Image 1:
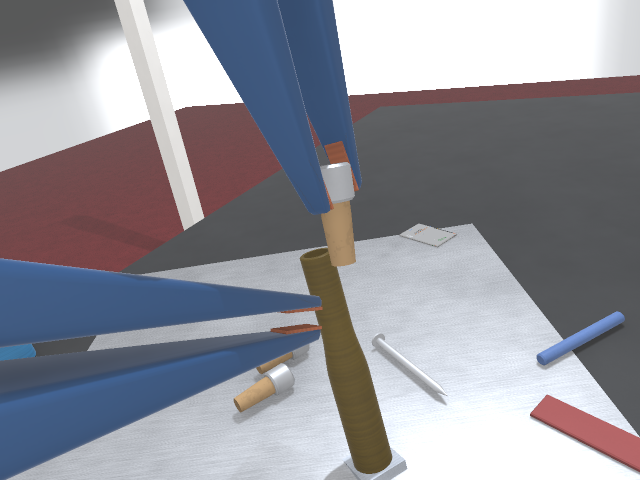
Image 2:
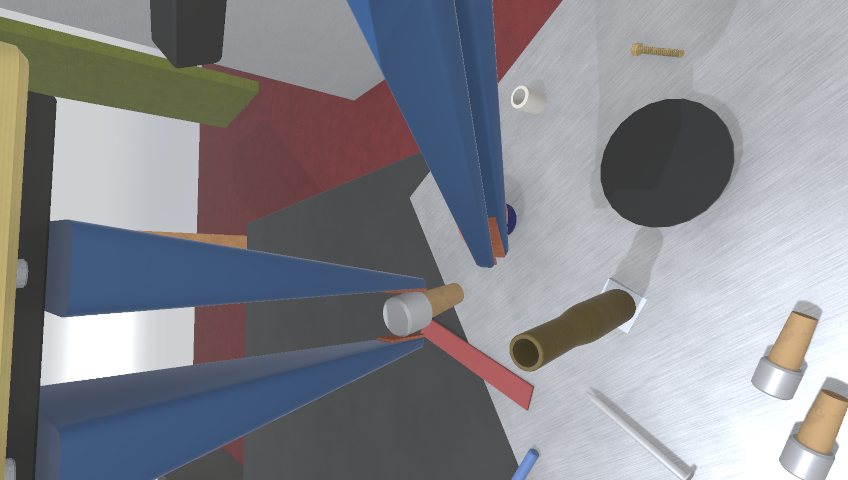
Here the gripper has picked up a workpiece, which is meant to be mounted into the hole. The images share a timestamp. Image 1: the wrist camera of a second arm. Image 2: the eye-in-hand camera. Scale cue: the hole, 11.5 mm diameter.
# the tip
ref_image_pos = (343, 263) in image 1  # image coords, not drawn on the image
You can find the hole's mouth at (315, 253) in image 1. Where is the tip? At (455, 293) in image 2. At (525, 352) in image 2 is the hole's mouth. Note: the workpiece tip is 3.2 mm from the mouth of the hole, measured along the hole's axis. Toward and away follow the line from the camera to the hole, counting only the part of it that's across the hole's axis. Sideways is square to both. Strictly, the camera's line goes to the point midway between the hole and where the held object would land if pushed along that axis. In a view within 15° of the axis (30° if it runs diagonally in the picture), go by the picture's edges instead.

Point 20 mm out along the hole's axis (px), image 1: (303, 210)
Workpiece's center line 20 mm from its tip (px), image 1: (335, 209)
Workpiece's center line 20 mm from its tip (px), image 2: (424, 305)
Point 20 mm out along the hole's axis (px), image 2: (498, 366)
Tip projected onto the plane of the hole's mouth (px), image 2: (460, 291)
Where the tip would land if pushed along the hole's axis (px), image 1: (345, 271)
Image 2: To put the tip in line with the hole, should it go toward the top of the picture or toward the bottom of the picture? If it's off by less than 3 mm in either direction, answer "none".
Down
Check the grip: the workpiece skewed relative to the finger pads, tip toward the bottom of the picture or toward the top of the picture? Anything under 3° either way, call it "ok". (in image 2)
Up
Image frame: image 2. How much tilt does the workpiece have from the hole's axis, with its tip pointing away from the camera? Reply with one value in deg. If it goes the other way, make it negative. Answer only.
-5
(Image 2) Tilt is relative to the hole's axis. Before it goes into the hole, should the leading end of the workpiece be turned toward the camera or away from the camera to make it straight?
away
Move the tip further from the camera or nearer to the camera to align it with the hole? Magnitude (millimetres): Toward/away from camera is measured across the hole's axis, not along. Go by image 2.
Nearer, 20.1 mm
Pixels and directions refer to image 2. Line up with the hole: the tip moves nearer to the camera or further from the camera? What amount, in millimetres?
Nearer, 20.1 mm
